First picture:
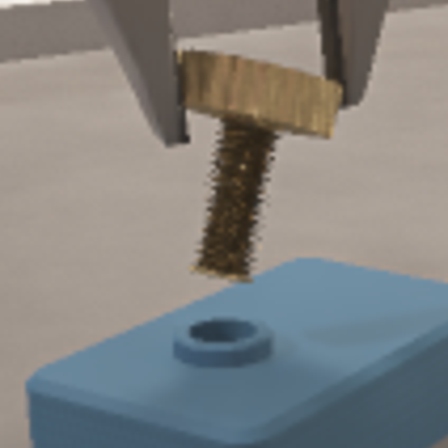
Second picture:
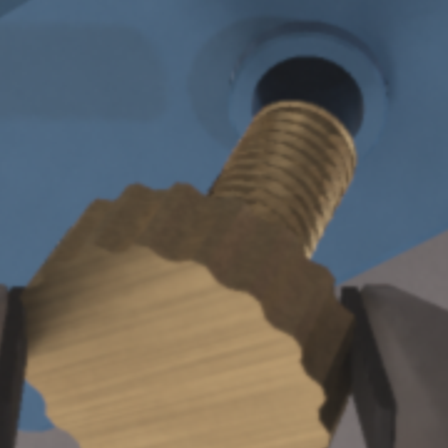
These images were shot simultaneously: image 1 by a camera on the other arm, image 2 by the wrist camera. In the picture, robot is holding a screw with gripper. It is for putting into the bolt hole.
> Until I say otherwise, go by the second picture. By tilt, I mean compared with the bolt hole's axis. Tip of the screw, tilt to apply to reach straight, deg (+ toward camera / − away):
-11°
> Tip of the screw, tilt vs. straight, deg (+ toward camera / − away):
11°
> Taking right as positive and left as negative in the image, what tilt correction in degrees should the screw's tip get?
-17°
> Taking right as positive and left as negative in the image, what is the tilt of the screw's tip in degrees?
17°
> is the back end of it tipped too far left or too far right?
left
